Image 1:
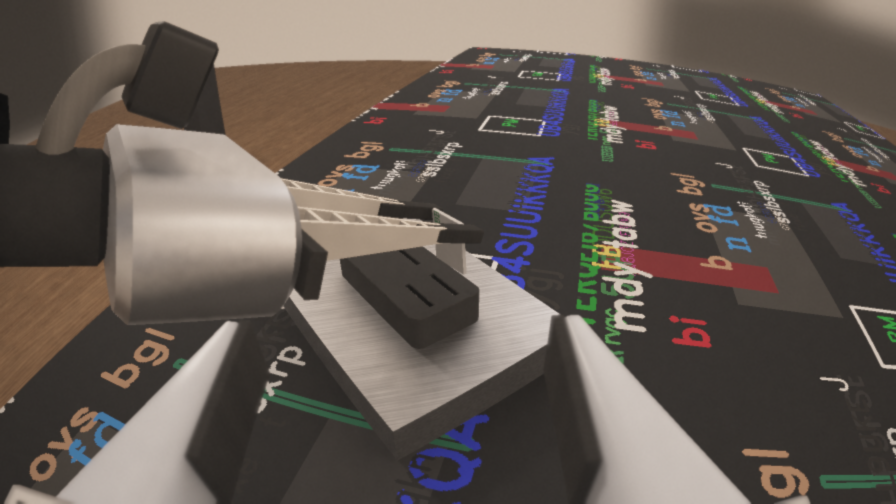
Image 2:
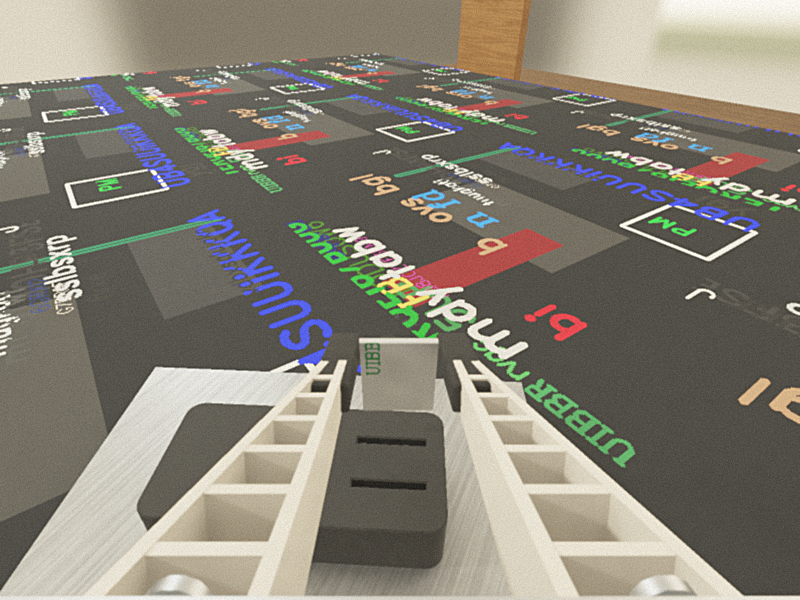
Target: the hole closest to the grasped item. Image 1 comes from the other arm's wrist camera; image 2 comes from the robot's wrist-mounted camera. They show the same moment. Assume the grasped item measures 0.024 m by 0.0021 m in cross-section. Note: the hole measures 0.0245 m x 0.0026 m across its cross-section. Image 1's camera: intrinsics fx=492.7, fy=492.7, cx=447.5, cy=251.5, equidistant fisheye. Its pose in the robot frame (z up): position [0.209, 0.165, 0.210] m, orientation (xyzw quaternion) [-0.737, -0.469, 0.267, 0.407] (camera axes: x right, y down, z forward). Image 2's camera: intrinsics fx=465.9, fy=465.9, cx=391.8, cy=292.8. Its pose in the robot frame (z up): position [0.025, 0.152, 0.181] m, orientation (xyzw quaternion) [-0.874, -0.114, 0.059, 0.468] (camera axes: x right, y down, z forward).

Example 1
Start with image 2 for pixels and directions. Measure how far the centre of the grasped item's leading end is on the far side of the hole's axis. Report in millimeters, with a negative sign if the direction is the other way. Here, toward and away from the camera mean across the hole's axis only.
3.8

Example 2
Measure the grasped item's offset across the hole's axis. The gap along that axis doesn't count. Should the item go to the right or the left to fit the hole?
It should go to the left.

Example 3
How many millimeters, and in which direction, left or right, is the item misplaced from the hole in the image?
2.1 mm, right

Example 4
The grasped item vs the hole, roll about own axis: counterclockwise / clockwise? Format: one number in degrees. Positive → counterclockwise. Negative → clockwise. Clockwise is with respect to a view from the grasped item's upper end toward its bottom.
3

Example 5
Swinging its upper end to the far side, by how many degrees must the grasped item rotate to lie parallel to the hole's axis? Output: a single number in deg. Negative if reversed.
4

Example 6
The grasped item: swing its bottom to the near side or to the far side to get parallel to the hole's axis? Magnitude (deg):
near side, 4°
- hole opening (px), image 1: (443, 284)
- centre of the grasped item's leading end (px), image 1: (451, 265)
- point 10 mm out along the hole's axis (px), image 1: (443, 269)
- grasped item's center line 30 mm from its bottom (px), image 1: (447, 219)
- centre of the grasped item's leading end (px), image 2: (398, 408)
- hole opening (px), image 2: (391, 440)
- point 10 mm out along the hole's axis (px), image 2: (391, 421)
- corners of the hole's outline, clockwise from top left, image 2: (357, 436), (426, 439), (426, 445), (356, 442)
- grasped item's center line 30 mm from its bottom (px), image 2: (398, 345)
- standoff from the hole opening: 12.4 mm
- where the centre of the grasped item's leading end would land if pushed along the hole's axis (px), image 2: (397, 432)
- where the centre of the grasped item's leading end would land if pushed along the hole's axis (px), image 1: (451, 283)

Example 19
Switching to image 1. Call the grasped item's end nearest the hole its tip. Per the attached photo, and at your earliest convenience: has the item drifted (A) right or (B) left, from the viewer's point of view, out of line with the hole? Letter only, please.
A

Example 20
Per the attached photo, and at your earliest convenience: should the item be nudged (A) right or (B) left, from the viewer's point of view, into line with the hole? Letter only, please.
B

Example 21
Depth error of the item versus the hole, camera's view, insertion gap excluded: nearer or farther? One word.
farther

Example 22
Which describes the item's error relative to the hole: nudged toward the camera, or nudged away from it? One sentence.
It's nudged away from the camera.
